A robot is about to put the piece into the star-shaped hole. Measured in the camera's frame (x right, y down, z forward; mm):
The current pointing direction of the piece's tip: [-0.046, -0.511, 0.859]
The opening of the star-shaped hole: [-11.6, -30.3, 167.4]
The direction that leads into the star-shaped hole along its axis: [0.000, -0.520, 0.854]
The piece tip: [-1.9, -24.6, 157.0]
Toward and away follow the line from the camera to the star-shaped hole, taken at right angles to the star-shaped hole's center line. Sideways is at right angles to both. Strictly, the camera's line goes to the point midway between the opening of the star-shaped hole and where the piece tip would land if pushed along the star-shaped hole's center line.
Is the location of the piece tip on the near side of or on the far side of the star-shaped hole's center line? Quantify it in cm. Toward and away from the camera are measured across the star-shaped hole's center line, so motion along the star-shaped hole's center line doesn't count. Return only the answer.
0.17 cm to the near side

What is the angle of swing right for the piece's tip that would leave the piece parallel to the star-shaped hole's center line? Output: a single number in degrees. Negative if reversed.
3

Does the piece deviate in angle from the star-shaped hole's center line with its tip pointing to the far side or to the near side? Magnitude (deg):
1 degree to the far side

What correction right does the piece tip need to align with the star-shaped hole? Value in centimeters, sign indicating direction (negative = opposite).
-0.95
